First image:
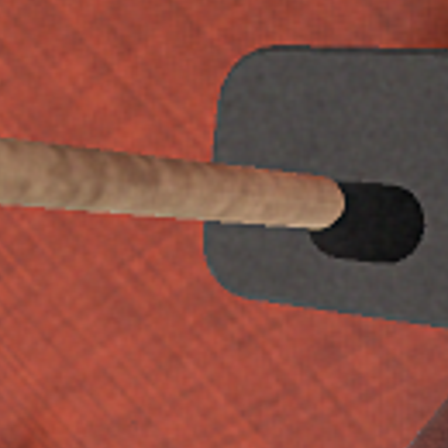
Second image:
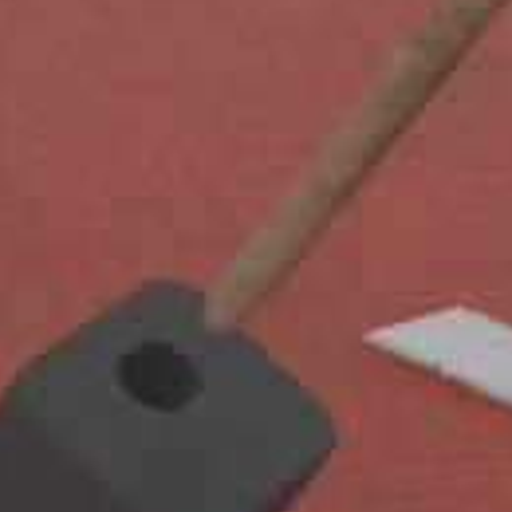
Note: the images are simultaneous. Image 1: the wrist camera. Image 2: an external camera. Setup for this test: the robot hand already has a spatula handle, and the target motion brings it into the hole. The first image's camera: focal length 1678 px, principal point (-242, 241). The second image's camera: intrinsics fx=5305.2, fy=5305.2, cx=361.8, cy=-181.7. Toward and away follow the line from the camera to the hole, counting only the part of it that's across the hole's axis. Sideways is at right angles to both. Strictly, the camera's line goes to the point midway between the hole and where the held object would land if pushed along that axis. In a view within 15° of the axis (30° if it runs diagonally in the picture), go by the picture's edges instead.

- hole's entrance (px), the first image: (364, 221)
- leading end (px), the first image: (317, 202)
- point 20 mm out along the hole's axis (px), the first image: (257, 213)
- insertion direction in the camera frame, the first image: [0.72, 0.03, 0.69]
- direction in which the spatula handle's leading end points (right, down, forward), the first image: [0.73, 0.03, 0.69]
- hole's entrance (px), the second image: (159, 375)
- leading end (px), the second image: (220, 320)
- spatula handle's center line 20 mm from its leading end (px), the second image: (329, 183)
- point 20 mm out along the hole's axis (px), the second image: (264, 240)
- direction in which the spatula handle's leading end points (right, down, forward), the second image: [-0.54, 0.71, 0.44]
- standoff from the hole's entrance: 9.8 mm
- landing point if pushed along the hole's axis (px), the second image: (169, 386)
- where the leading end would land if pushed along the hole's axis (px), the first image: (366, 207)

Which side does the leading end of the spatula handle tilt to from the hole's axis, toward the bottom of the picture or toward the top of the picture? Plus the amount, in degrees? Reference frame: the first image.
down, 0.2 degrees

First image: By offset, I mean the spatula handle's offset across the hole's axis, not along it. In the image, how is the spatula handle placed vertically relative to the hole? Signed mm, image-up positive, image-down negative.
+1.5 mm

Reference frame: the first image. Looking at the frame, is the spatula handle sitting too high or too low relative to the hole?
Too high

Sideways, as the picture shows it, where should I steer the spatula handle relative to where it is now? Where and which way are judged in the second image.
Further left

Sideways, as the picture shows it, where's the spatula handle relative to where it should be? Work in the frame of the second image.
Too far right
